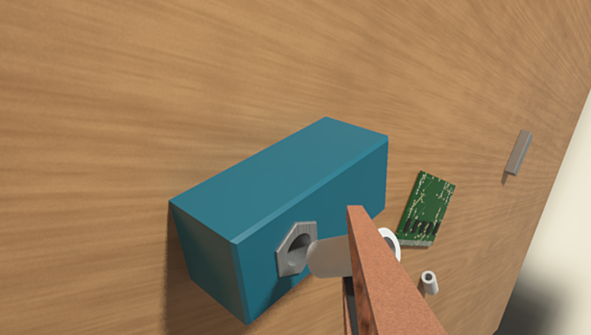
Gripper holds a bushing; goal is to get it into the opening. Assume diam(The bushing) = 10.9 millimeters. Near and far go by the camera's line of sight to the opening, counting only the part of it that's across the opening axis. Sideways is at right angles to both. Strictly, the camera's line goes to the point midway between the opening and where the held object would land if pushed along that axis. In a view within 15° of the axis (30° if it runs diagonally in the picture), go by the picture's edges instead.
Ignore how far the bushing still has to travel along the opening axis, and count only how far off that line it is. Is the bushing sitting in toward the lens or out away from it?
in

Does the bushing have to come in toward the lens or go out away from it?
out

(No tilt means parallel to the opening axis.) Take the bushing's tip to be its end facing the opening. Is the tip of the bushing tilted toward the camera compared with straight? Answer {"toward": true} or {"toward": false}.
{"toward": false}

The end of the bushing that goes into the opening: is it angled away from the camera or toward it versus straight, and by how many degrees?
Away from the camera, 23°

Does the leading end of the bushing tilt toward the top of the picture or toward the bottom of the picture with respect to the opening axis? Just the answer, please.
Down

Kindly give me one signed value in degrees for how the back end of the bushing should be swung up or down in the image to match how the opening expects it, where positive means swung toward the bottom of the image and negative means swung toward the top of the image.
+26°
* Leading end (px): (320, 259)
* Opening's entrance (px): (299, 249)
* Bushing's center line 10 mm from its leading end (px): (346, 255)
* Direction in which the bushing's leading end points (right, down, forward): [-0.66, 0.26, 0.71]
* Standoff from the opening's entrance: 12 mm
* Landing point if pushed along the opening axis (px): (291, 242)
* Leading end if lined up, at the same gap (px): (327, 266)
